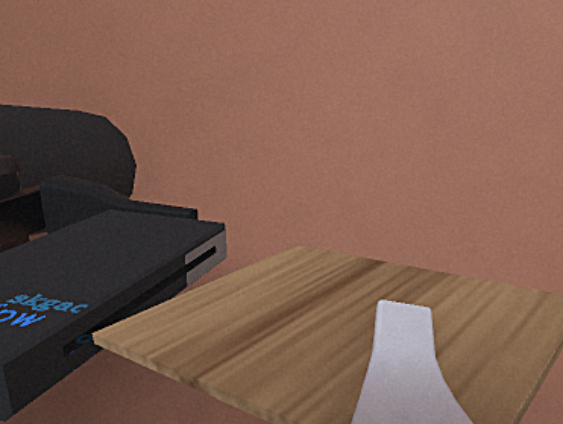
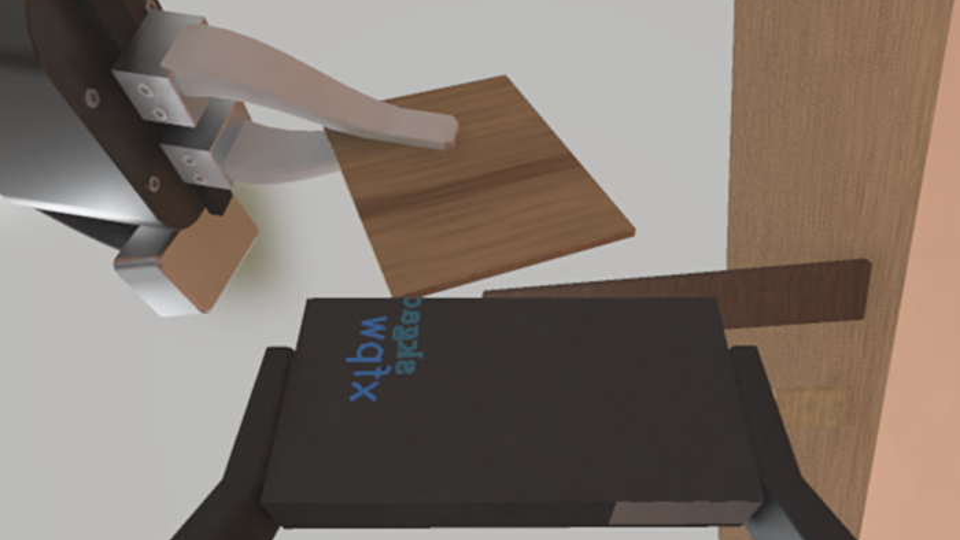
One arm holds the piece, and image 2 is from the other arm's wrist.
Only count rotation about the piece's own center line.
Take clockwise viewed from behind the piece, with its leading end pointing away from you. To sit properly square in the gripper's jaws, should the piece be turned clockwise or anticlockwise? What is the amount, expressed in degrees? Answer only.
3 degrees clockwise
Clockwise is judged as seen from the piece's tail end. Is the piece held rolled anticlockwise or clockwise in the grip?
Anticlockwise
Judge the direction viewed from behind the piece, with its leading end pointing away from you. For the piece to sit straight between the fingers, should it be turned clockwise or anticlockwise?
Clockwise
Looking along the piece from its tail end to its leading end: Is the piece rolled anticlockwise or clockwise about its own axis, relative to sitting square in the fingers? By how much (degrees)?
3 degrees anticlockwise
